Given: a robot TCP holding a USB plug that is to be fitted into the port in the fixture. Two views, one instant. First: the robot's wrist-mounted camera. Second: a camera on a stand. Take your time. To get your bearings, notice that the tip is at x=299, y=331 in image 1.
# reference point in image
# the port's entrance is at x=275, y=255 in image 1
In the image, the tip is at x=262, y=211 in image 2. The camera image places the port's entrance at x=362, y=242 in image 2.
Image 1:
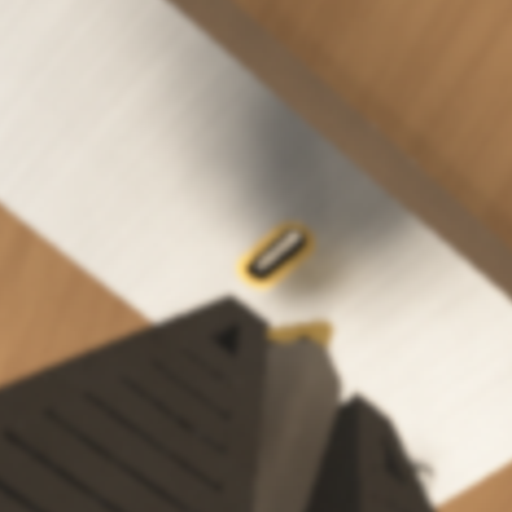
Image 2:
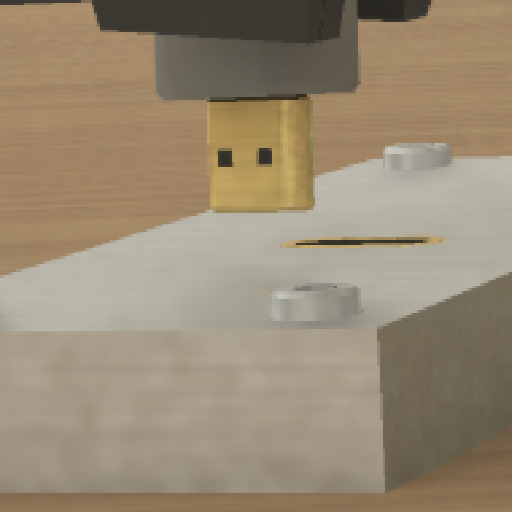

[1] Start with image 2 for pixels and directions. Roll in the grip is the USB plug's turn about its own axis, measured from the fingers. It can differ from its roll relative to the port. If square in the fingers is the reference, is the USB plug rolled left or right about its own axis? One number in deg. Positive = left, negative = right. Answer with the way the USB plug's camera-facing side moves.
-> 28.0

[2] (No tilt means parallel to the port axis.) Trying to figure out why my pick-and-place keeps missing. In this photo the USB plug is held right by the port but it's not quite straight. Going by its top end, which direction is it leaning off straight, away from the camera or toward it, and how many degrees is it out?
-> Away from the camera, 4.6°

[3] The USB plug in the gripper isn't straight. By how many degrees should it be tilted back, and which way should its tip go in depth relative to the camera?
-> 4.6°, tip away from the camera

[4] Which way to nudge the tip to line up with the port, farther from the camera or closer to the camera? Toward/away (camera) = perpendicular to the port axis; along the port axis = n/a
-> farther

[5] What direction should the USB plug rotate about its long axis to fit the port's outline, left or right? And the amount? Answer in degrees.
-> right, 28.0°

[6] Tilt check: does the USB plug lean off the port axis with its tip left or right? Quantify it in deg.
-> left, 0.5°
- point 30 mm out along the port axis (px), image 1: x=211, y=461
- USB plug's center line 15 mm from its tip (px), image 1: x=263, y=423
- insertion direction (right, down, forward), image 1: [0.06, -0.64, 0.76]
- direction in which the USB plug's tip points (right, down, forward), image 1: [0.13, -0.61, 0.79]
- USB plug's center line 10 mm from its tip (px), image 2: x=255, y=47
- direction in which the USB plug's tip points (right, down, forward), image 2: [0.04, 1.00, -0.03]
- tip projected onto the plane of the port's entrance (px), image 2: x=265, y=258
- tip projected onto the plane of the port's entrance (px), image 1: x=304, y=314

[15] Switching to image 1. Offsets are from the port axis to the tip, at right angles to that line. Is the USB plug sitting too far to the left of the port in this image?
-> No

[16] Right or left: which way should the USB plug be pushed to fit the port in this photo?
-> It should be pushed to the left.
